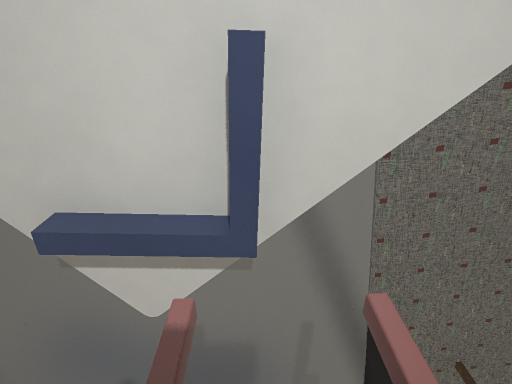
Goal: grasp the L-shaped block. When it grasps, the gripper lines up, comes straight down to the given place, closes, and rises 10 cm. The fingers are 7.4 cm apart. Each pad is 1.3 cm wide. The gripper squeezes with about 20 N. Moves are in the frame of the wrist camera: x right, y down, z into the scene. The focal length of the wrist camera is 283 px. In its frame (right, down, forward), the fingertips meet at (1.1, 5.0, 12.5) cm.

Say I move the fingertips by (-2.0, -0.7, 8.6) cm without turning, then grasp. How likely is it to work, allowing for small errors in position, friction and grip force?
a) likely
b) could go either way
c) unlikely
c
